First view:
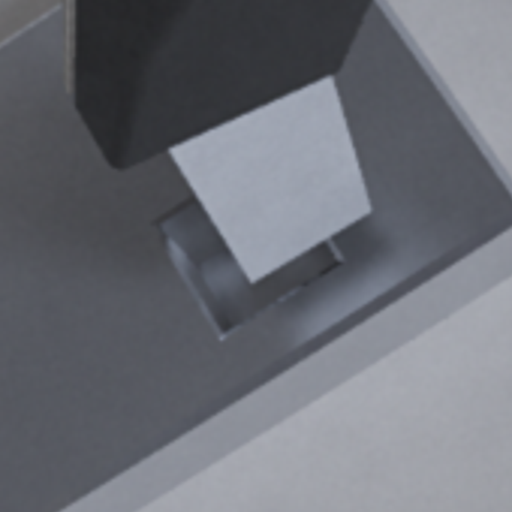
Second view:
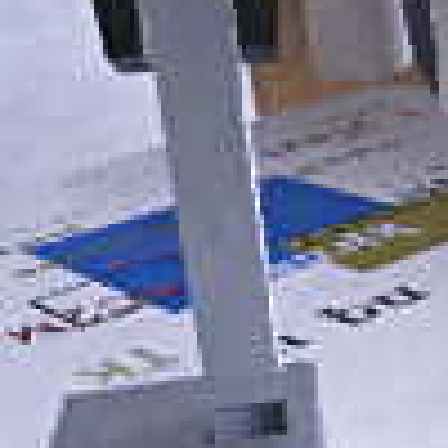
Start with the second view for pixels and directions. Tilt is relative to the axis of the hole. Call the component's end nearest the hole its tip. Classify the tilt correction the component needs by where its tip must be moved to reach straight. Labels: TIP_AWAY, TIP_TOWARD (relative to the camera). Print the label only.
TIP_AWAY

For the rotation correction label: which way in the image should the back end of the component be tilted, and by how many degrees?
Left, 2°

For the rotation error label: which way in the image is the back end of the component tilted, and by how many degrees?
Right, 2°

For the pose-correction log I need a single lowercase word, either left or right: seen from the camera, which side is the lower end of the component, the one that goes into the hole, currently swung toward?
left

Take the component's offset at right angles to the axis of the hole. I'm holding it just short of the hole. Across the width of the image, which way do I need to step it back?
To the left.

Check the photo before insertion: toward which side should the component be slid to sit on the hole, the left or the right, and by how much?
The left, 1 mm

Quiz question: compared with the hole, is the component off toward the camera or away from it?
Away from it

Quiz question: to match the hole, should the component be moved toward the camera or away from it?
Toward it

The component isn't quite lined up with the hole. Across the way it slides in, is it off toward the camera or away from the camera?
away
